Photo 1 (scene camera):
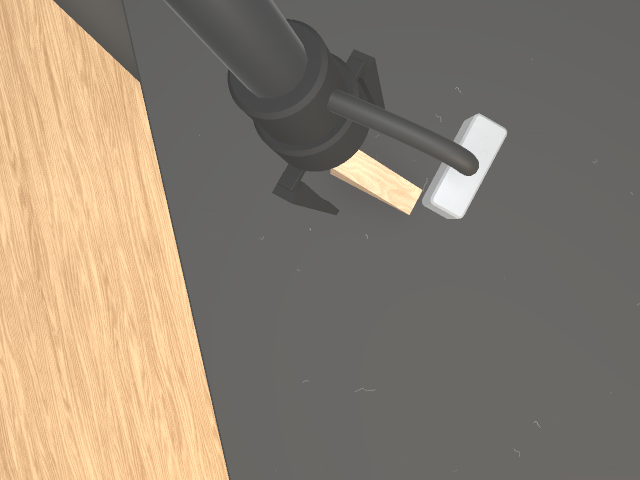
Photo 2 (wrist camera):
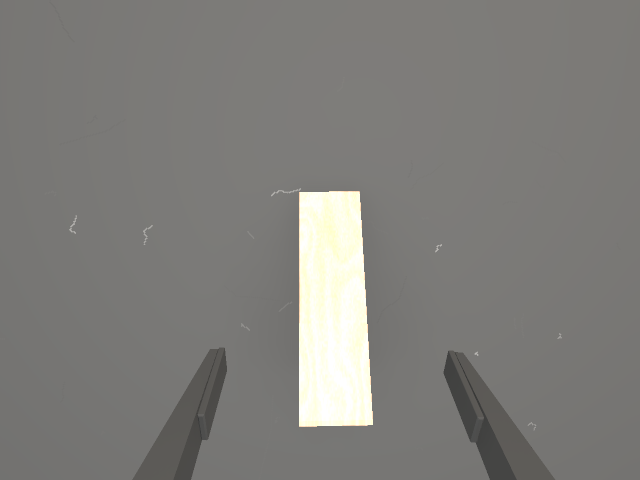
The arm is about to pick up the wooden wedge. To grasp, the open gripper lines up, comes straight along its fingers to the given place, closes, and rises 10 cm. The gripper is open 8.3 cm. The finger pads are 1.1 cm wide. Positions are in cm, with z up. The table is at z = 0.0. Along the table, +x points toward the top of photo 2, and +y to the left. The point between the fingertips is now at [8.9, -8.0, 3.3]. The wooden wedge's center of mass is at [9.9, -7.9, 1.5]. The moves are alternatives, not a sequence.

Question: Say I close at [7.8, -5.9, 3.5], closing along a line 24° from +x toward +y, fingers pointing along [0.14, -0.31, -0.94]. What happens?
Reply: A finger catches its edge, and pushes it aside.

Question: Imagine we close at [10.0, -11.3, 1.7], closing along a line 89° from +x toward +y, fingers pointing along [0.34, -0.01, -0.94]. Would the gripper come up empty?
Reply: Yes

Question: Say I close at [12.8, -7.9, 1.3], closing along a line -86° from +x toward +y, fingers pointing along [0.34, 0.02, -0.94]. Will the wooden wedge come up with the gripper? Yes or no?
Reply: Yes

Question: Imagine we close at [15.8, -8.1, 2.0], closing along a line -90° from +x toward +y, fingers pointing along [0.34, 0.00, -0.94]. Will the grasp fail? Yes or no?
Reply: Yes

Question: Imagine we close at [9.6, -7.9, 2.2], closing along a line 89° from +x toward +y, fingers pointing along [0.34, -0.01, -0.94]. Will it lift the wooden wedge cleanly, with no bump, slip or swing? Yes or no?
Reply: Yes

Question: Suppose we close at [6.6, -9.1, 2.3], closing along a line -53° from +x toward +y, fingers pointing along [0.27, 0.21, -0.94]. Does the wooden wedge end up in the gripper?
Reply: No

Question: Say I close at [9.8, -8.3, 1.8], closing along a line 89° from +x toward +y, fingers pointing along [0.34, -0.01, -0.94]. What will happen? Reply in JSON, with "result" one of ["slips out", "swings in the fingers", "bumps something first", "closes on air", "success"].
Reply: {"result": "success"}
